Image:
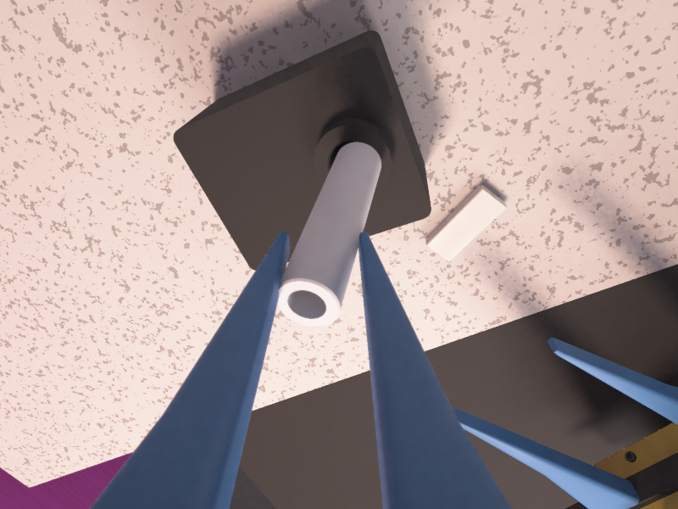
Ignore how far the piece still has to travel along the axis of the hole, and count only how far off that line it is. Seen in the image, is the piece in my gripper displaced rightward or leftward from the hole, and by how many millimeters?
Rightward, 2.0 mm
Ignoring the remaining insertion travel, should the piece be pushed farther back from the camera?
Yes.
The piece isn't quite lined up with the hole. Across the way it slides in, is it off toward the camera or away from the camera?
toward
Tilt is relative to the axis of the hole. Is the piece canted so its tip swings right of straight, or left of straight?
Right
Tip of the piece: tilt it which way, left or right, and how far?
5° to the left
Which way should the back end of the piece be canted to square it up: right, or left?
It should be canted right.
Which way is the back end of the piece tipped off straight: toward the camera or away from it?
The back end is tipped away from the camera.
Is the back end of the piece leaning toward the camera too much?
No
